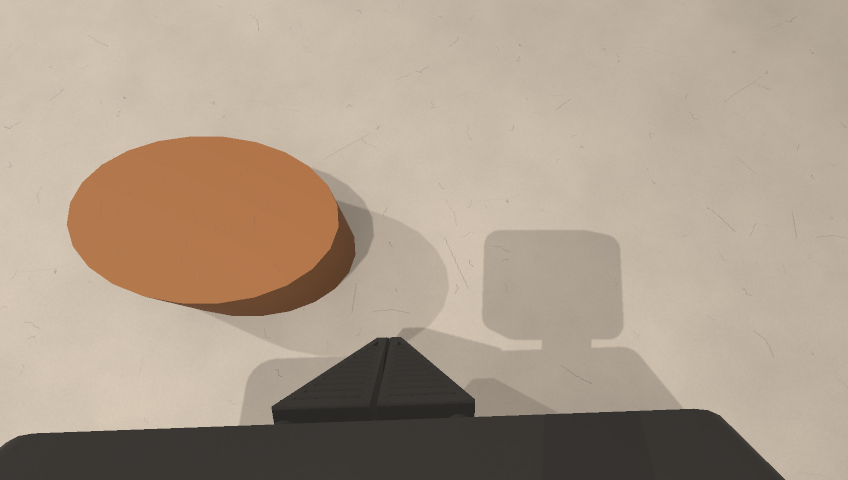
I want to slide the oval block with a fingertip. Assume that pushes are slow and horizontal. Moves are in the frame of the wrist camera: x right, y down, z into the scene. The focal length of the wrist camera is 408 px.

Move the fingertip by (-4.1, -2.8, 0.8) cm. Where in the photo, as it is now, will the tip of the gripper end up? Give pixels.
(272, 264)

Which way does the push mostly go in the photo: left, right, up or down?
left

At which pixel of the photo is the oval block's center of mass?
(228, 231)

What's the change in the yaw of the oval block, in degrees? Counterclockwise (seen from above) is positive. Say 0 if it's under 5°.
0

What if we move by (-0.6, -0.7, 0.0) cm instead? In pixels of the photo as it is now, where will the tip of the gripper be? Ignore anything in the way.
(372, 331)

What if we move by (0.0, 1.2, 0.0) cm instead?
(389, 390)

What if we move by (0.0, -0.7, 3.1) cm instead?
(396, 315)
